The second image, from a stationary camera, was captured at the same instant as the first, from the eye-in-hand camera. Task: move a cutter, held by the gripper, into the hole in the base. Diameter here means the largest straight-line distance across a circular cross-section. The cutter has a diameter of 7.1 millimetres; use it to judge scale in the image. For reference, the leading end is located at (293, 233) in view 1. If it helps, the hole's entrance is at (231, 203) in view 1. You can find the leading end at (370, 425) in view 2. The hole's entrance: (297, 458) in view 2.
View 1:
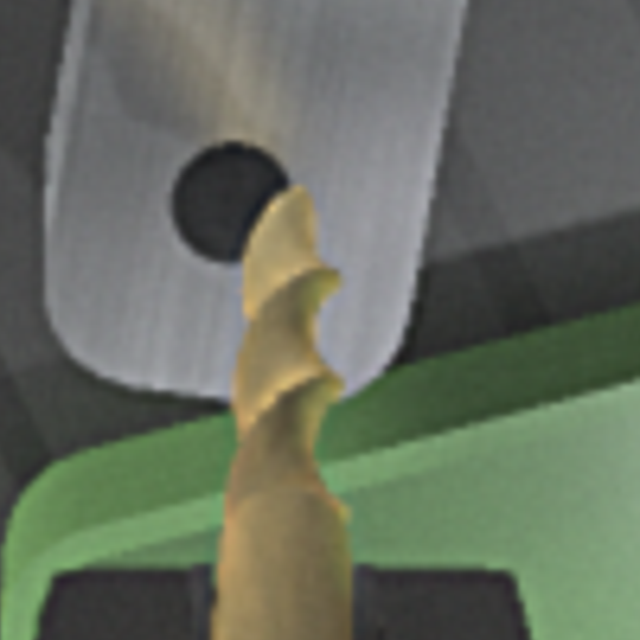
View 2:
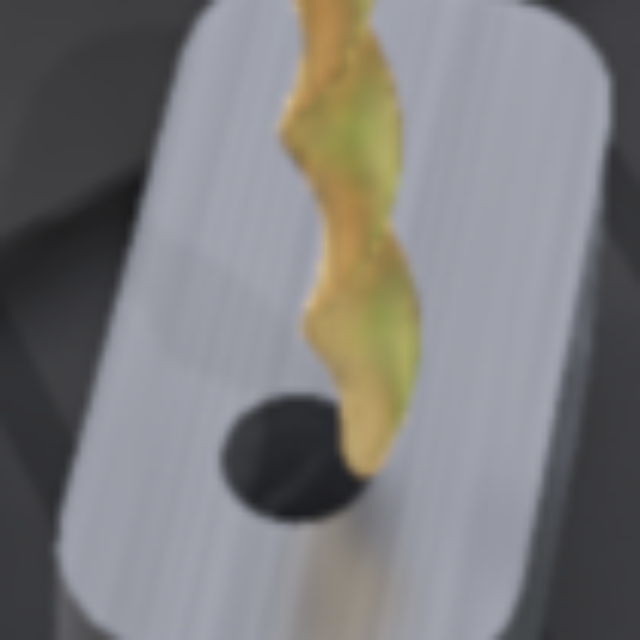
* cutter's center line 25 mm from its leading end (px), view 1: (290, 371)
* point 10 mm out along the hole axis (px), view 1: (240, 251)
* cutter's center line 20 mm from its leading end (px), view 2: (348, 213)
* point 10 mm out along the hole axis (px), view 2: (301, 356)
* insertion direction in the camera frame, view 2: [-0.08, 0.76, 0.65]
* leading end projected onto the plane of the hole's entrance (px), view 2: (368, 469)
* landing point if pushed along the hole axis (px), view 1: (288, 212)
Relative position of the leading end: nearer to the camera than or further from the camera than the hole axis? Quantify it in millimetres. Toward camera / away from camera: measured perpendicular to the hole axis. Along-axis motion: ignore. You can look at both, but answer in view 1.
1.6 mm further
